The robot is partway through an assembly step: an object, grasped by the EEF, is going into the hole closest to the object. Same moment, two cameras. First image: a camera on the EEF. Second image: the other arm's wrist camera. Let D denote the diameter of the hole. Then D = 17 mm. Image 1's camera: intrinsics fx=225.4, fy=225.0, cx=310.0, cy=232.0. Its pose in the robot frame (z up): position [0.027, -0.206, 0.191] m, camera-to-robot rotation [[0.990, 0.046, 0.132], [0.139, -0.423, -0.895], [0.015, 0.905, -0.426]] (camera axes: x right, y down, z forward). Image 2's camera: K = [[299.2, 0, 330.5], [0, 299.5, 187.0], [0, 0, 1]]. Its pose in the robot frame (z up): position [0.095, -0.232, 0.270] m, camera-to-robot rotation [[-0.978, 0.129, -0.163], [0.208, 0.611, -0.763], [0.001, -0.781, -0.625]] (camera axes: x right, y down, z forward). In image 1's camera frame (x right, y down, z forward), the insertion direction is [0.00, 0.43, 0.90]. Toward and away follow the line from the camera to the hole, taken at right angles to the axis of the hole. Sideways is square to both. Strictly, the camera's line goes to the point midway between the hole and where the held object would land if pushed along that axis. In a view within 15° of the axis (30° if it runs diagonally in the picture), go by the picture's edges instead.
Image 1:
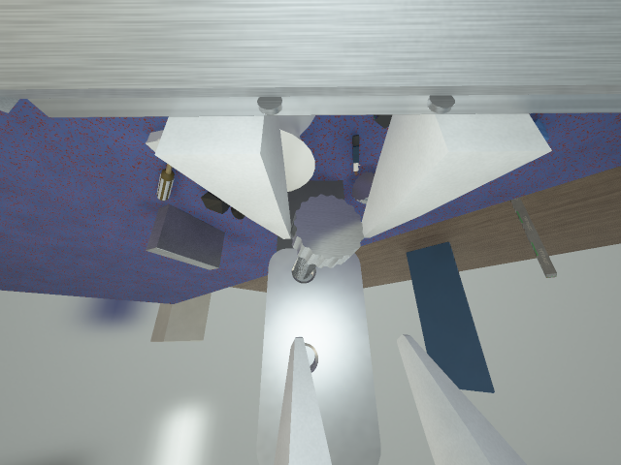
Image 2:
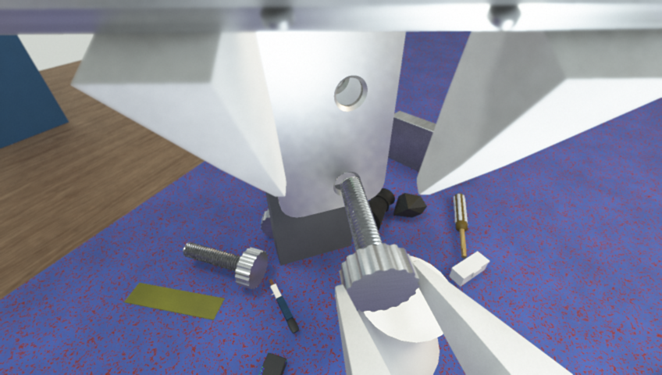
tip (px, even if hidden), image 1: (301, 270)
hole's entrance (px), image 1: (303, 271)
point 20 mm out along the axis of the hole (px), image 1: (303, 264)
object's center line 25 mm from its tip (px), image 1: (307, 261)
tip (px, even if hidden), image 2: (350, 184)
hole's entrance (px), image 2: (347, 184)
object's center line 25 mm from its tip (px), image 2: (357, 209)
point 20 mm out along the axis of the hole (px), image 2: (358, 201)
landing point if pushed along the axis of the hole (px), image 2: (349, 183)
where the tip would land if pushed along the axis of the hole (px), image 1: (301, 271)
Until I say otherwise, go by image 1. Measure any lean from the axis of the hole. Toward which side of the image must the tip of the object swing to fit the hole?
Right
